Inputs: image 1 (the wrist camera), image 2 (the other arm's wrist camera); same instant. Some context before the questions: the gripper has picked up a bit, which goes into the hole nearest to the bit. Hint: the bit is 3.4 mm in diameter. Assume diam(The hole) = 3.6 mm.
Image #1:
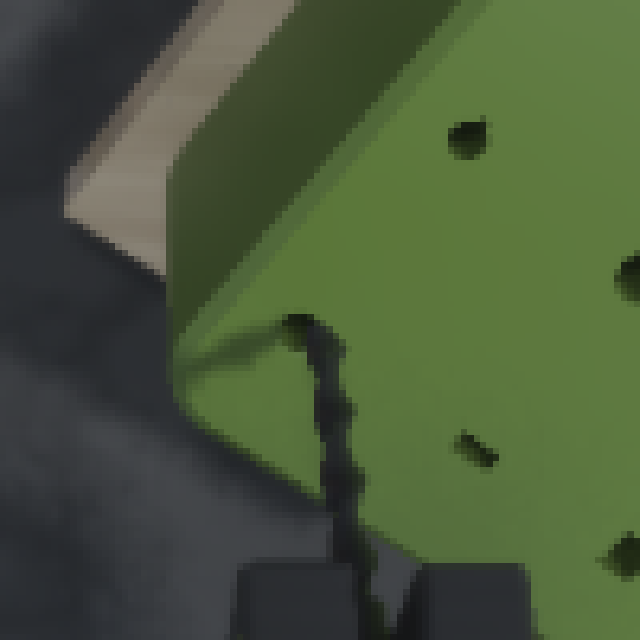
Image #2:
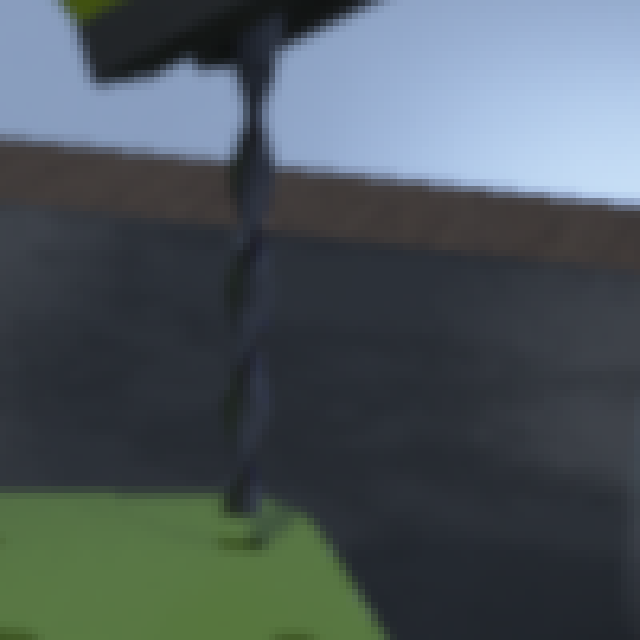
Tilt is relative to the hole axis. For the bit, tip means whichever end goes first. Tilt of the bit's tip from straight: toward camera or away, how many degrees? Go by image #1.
Toward, 3.7°
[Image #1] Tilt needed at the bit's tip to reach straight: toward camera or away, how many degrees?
Away, 3.7°
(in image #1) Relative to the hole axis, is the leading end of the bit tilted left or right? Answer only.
right
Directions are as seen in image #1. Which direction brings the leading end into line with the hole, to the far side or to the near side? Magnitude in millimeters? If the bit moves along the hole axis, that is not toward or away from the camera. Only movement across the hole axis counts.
far side, 1.1 mm
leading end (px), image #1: (324, 334)
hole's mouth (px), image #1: (298, 333)
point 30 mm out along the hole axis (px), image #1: (333, 552)
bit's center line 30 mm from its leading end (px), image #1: (357, 584)
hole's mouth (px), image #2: (240, 542)
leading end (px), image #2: (241, 514)
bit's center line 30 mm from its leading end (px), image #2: (254, 101)
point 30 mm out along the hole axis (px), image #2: (269, 140)
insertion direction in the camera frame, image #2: [-0.03, 0.93, 0.36]
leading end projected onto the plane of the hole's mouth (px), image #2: (238, 552)
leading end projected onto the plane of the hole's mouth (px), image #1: (321, 317)
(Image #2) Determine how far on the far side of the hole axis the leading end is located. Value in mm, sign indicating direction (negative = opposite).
-2.3
